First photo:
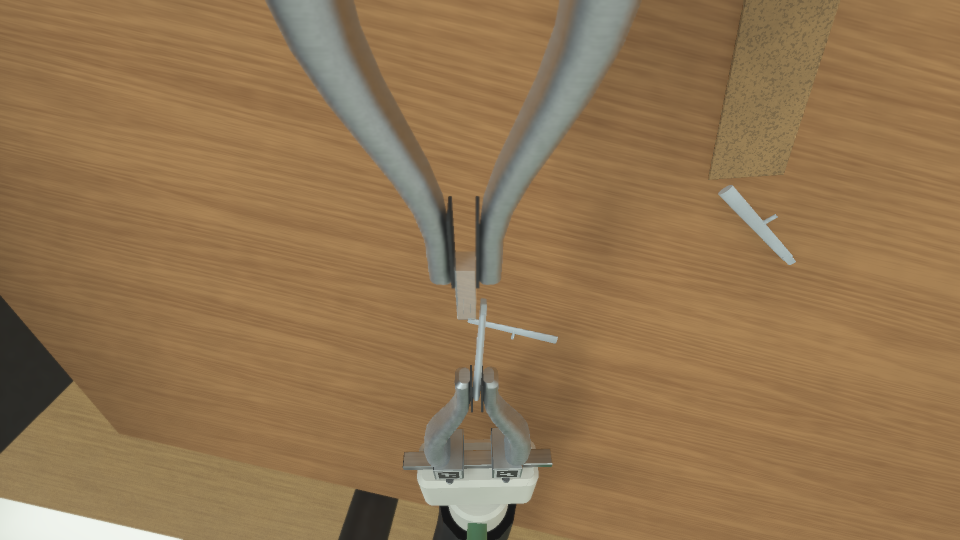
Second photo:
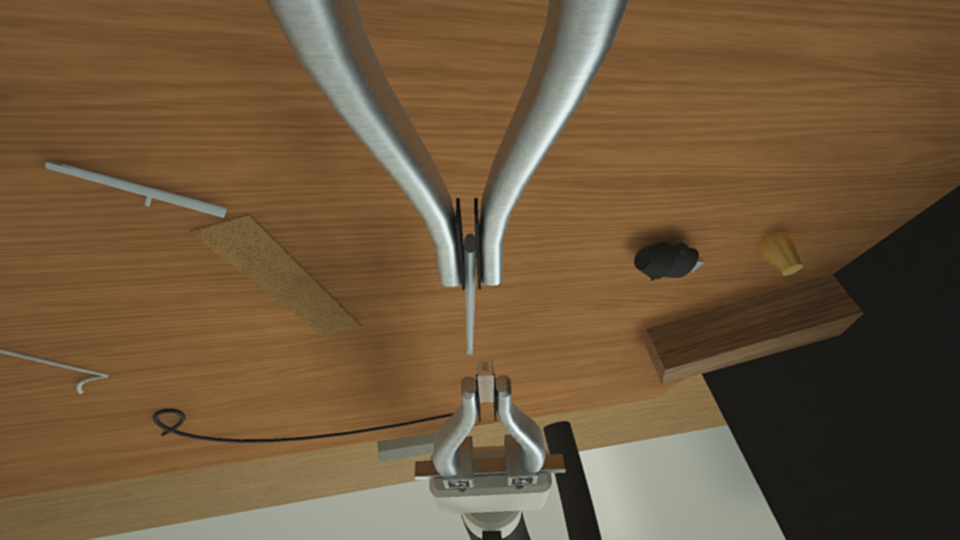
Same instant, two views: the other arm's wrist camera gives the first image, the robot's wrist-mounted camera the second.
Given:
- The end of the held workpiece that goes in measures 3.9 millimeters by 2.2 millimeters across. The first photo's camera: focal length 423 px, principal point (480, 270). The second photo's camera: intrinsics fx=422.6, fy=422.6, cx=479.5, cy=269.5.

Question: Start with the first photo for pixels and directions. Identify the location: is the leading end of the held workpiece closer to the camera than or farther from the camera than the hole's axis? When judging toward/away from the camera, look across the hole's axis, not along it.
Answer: farther

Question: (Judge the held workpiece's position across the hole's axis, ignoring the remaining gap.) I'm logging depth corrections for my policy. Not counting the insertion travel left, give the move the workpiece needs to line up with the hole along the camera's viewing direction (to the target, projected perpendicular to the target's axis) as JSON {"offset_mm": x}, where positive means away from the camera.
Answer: {"offset_mm": -5.4}

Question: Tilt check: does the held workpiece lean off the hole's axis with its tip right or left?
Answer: right

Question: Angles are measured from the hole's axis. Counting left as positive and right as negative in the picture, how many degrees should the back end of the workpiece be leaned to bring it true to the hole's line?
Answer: -2.9°

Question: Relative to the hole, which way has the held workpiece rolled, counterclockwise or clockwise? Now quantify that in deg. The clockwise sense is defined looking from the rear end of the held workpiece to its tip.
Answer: 1.2° clockwise

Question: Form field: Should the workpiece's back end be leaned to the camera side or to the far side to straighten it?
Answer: The back end should be leaned 3.5° to the far side.

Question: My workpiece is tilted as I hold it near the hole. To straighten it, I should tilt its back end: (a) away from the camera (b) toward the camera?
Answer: a
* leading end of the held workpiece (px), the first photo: (484, 301)
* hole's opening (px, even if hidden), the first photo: (467, 310)
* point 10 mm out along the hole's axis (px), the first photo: (467, 327)
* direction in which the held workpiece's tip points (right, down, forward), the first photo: [0.05, -0.70, -0.71]
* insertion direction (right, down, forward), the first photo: [0.00, -0.66, -0.75]
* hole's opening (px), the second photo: (485, 366)
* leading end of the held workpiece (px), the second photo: (469, 351)
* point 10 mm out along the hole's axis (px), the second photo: (484, 353)
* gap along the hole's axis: 2.5 mm
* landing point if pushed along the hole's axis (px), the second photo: (470, 354)
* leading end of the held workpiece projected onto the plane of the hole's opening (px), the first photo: (484, 297)
